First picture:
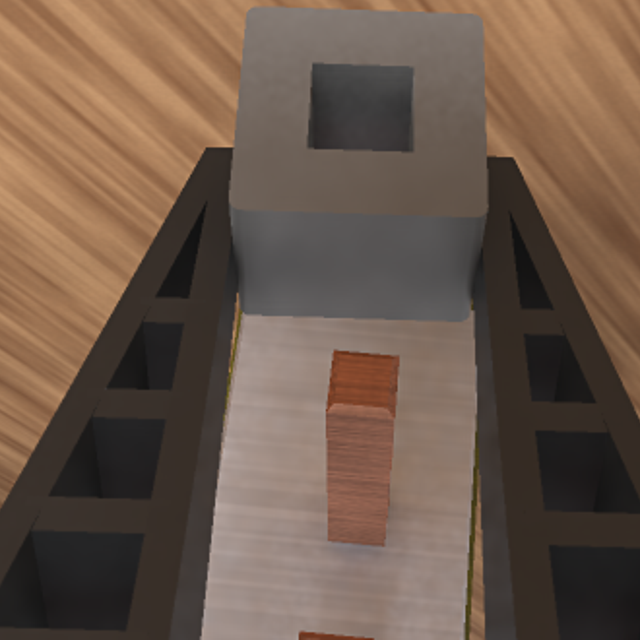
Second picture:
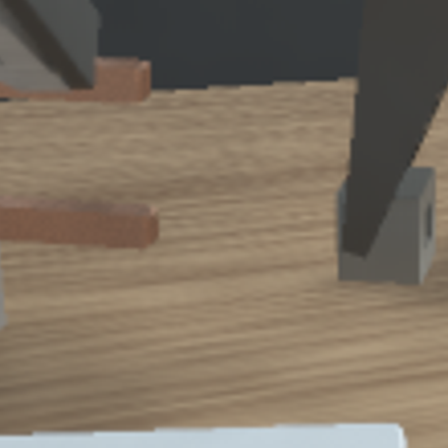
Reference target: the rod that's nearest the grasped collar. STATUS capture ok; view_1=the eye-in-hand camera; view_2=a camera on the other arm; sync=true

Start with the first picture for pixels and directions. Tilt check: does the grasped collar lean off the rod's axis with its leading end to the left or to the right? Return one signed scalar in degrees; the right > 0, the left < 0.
0
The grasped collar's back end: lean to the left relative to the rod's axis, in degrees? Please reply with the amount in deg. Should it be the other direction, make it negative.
0
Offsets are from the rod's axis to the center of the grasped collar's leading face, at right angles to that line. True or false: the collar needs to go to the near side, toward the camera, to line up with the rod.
False
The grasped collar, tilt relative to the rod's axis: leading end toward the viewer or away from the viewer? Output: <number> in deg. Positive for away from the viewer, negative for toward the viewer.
0
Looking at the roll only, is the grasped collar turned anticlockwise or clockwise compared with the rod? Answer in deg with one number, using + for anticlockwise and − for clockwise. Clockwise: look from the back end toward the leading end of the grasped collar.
4
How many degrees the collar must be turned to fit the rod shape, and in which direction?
4° clockwise
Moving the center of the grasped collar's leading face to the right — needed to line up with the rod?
yes
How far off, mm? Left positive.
0.9 mm
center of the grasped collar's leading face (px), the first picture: [358, 219]
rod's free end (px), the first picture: [363, 380]
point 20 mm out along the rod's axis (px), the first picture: [366, 293]
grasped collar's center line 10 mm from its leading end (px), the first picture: [360, 155]
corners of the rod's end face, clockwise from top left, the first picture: [339, 354], [391, 359], [387, 408], [334, 403]
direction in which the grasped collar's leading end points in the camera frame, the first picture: [-0.03, 0.60, 0.80]
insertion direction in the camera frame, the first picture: [-0.03, 0.60, 0.80]
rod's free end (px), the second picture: [153, 227]
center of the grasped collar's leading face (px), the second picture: [346, 221]
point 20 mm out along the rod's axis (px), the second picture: [248, 233]
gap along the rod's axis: 40.3 mm
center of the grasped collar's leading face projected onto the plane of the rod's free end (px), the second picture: [153, 209]
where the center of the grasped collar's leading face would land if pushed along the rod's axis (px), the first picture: [354, 412]
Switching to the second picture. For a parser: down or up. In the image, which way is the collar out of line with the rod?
up
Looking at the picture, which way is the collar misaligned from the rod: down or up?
Up
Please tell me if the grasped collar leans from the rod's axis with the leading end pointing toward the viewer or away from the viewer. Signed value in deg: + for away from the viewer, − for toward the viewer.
0
